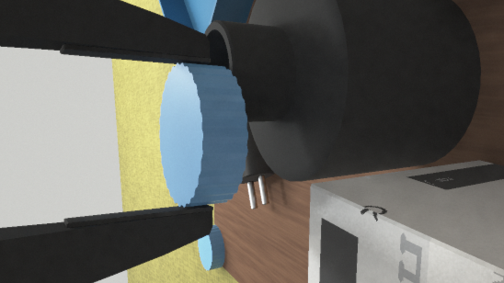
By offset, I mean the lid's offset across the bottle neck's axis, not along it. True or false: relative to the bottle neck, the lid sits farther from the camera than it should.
False
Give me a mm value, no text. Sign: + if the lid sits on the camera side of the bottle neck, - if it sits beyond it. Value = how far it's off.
12.4
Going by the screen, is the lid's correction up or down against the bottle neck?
The correction is up on the screen.
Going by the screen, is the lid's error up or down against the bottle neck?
The error is down on the screen.
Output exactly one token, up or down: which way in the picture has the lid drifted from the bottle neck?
down
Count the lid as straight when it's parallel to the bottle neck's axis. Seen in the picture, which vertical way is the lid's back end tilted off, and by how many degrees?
Up, 2°
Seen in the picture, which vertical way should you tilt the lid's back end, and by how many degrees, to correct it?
Down, 2°
